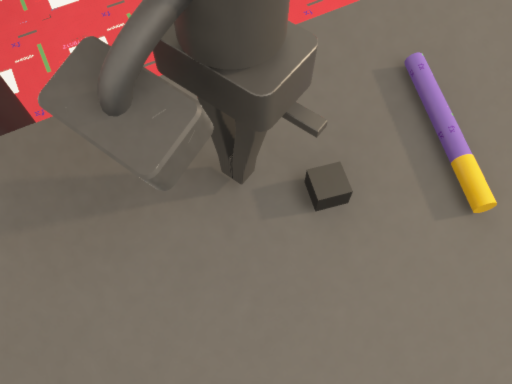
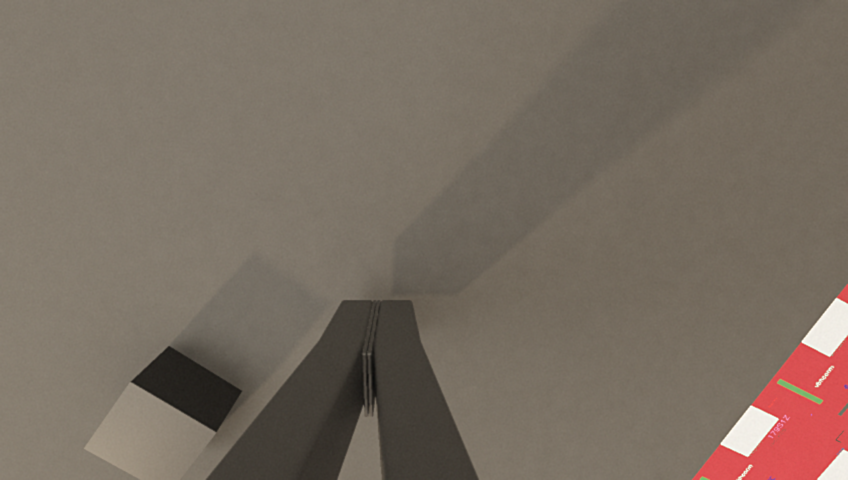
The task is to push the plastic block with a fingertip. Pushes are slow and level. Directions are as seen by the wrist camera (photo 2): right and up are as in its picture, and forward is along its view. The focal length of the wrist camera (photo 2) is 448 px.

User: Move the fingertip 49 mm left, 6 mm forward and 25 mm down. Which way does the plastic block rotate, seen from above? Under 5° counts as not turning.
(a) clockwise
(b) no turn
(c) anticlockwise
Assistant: a

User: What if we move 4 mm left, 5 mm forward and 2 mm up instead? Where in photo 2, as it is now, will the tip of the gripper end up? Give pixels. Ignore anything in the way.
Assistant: [363, 315]

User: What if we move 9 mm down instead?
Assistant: [377, 358]
